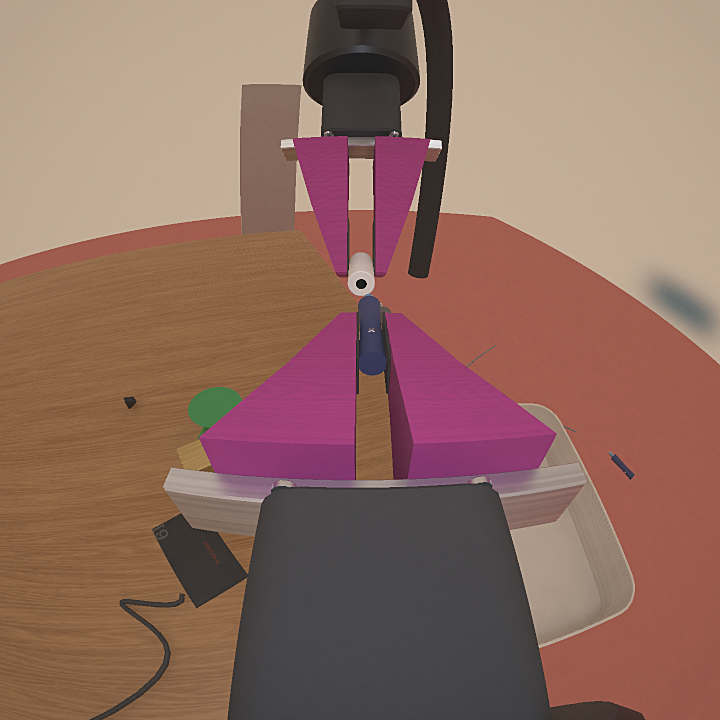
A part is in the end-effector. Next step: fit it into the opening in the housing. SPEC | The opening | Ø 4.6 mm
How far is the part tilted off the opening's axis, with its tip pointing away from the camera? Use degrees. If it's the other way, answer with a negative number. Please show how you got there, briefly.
Tip at [368, 297]
30 mm back along its center line: [370, 333]
If it were straight, that would be at [370, 333]
The difference has a component of 0.2 px closer to the camera
At about 2.42 px/mm, that's 0.2 / 2.42 = 0.1 mm
Its tail end leans asin(0.1 / 30) = 0° that way
=> 0
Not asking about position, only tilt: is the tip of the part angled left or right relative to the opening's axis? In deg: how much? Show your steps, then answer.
Tip at [368, 297]
30 mm back along its center line: [370, 333]
If it were straight, that would be at [370, 333]
The difference has a component of 0.1 px right
At about 2.82 px/mm, that's 0.1 / 2.82 = 0.0 mm
Its tail end leans asin(0.0 / 30) = 0° that way
=> 0°
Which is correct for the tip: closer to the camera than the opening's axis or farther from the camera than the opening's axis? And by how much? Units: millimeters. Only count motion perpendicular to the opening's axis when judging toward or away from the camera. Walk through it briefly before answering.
Tip at [368, 297], opening at [361, 284]
Gap along the axis ≈ 10.1 mm
Pushed straight in, it lands at [368, 288]
Its miss has a component of 4.6 px farther from the camera
Scale that way ≈ 2.01 px/mm
Offset = 4.6 / 2.01 = 2.3 mm
=> 2.3 mm farther
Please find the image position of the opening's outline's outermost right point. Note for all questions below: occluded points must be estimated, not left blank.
[366, 283]
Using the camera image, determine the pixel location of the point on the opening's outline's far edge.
[361, 288]
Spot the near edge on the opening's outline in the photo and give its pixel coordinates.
[361, 279]
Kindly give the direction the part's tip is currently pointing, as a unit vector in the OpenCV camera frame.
[-0.01, -0.55, 0.83]
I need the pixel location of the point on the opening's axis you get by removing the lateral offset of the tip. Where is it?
[361, 293]
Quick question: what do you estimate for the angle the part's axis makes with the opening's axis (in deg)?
0
